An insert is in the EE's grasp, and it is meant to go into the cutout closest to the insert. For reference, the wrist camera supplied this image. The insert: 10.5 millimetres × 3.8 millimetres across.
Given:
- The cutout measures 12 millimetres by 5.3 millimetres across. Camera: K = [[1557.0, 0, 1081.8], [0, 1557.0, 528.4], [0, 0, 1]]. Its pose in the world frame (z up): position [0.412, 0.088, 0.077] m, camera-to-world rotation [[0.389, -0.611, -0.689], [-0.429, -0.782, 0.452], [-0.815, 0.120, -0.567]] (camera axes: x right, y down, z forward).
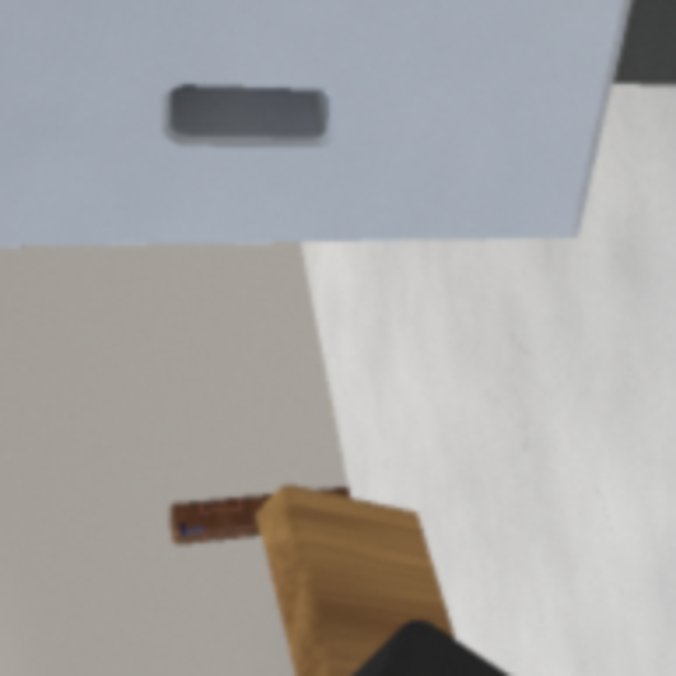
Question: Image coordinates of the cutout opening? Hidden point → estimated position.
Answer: (252, 116)

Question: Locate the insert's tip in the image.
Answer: (340, 514)

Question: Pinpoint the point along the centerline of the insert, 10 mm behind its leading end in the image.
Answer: (371, 628)

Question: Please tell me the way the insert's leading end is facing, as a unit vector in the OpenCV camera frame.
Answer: [-0.43, -0.78, 0.45]

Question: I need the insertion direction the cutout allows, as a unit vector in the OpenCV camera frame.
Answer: [-0.43, -0.78, 0.45]

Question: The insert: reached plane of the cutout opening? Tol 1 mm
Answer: no

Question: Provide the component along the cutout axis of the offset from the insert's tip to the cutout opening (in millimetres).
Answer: 42.6 mm

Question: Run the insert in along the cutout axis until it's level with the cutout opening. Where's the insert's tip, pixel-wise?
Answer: (230, 117)

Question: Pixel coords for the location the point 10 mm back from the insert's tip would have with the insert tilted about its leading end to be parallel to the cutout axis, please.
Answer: (371, 628)

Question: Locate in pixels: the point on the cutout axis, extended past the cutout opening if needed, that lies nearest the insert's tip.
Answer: (364, 510)

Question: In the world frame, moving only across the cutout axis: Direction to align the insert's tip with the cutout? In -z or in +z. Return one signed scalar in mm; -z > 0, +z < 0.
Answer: +1.6

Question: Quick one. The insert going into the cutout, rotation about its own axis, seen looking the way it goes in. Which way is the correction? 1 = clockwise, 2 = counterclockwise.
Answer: 2

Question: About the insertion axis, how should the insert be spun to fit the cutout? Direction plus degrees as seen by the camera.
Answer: CCW 28°

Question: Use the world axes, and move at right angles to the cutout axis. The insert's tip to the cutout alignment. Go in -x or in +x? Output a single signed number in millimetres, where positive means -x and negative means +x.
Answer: -0.2

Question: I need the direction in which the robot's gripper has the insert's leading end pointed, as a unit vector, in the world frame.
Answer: [0.00, 1.00, 0.00]

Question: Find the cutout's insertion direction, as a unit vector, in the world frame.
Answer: [0.00, 1.00, 0.00]

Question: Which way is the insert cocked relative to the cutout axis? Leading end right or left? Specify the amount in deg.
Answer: 0°

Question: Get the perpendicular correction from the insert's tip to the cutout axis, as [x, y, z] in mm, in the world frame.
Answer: [0.2, 0.0, -1.6]
